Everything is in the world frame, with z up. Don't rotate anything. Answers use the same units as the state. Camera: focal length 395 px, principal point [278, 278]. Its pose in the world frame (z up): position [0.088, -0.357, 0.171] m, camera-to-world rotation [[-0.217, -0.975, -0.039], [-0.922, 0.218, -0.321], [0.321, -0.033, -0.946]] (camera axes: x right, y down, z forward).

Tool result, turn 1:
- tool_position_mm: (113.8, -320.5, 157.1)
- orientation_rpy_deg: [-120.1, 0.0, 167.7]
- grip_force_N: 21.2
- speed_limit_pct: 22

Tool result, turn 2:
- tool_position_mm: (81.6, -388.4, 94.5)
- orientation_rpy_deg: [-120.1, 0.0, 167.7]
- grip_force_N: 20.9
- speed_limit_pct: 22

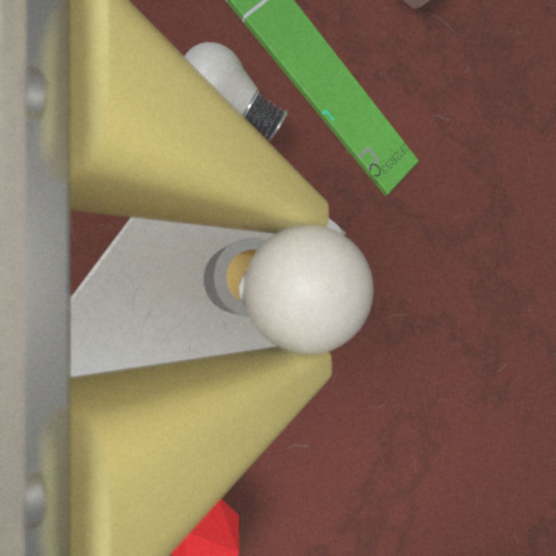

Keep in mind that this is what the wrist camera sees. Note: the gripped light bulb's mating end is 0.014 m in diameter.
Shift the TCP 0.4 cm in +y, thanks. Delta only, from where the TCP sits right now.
(0.0, 4.0, 0.0)

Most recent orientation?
[-120.1, 0.0, 167.7]

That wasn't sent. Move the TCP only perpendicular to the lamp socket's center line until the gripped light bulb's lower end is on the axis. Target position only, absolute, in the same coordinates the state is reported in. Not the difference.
(85.3, -388.5, 94.5)

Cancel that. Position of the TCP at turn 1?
(113.8, -320.5, 157.1)
